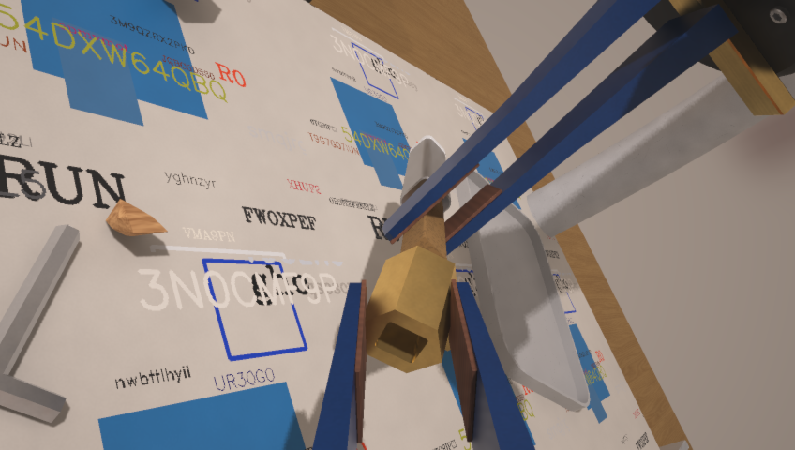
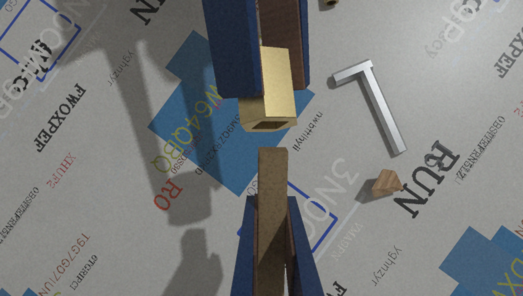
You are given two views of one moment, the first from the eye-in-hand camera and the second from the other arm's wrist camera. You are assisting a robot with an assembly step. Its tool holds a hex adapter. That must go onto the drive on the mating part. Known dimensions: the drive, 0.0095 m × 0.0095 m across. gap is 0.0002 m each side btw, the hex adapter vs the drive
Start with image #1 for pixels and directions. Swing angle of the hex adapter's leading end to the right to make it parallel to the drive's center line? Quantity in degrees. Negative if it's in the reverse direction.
-11
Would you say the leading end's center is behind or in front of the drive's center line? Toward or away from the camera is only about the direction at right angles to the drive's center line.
Behind
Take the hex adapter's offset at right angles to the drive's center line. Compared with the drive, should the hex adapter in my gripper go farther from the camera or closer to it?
It should go closer to the camera.
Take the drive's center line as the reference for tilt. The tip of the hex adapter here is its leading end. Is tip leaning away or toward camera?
toward
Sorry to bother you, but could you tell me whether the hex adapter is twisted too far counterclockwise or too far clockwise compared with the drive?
Counterclockwise
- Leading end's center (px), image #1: (422, 276)
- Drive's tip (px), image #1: (423, 260)
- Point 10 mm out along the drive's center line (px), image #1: (422, 274)
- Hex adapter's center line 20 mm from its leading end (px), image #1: (404, 332)
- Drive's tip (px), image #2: (272, 149)
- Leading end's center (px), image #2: (269, 125)
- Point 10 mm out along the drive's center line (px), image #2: (273, 119)
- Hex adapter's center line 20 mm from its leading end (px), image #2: (263, 68)
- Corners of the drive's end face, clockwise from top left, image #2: (258, 146), (285, 147), (288, 152), (258, 151)
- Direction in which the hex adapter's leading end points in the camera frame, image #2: [0.10, 0.98, -0.18]
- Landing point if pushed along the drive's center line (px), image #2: (269, 148)
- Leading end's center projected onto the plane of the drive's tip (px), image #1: (422, 265)
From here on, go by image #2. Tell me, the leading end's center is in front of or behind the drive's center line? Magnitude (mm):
Behind, 1 mm
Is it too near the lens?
No
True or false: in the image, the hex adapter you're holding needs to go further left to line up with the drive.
False
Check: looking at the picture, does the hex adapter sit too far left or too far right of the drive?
Too far left
